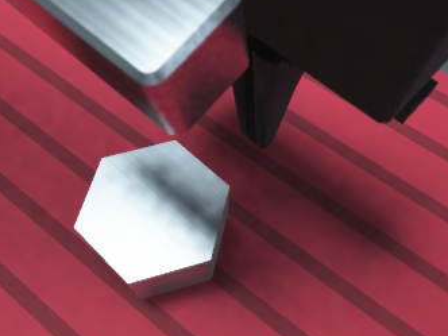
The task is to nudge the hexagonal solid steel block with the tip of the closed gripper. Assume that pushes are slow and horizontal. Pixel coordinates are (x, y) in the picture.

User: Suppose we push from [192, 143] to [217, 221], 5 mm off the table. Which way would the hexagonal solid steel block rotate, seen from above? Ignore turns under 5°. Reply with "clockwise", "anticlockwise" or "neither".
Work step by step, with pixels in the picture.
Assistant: In the picture, it goes mostly down.
The center of mass is at [158, 220]. Projected to the push's height, it's at [160, 228].
The push's line passes right of the center of mass.
Pushing down, right of the center of mass, turns it clockwise.
Answer: clockwise
